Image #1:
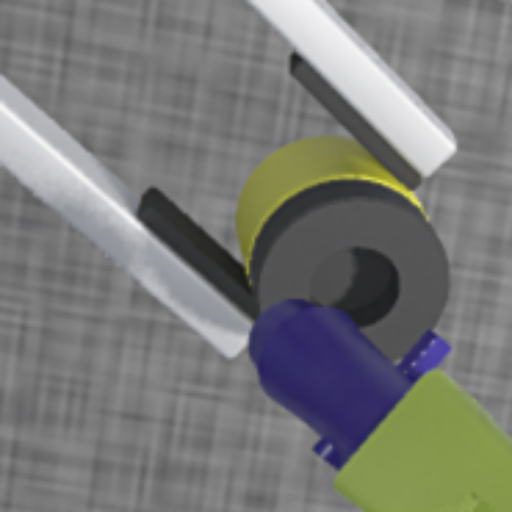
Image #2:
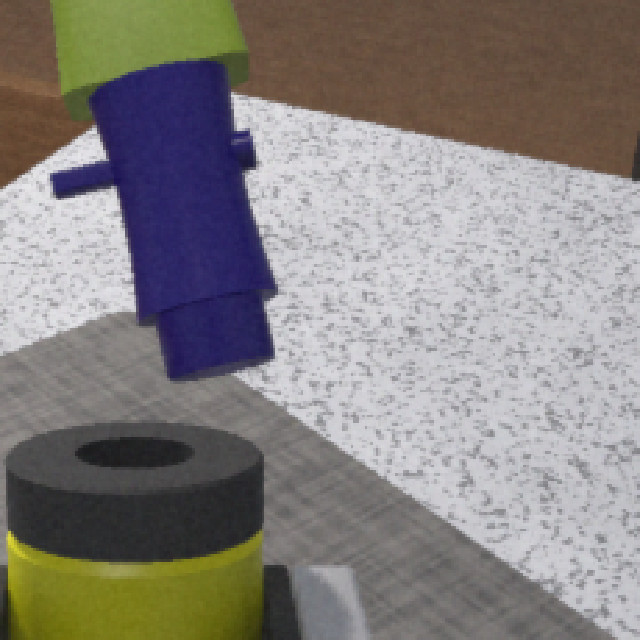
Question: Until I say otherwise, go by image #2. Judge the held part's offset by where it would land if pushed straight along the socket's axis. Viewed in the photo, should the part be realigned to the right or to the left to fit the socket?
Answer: Left

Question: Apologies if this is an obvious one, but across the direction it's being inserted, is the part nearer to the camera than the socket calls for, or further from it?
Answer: nearer

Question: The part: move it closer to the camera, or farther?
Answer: Farther

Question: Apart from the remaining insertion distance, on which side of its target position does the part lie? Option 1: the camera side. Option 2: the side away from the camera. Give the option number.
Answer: 1

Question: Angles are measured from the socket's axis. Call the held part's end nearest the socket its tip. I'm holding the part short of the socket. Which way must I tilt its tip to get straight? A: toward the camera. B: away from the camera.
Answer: B

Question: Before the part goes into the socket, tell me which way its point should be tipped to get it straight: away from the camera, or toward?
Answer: Away

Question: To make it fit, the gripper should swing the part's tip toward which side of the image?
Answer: Left

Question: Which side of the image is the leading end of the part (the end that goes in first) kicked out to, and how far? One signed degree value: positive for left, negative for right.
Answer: -13°
